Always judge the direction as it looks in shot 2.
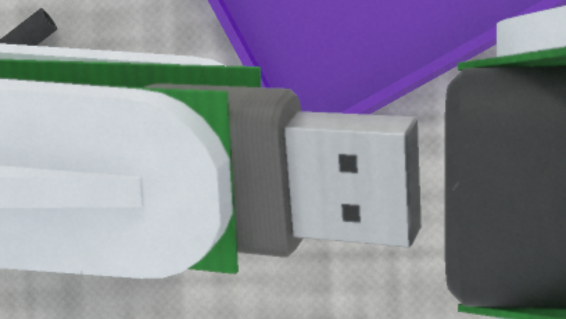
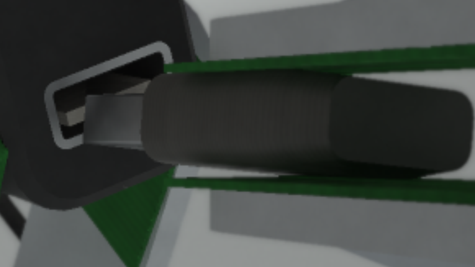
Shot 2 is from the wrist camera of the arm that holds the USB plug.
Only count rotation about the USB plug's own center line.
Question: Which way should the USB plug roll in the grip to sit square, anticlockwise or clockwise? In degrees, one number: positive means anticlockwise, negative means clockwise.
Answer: 6
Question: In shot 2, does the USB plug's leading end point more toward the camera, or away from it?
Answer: Away
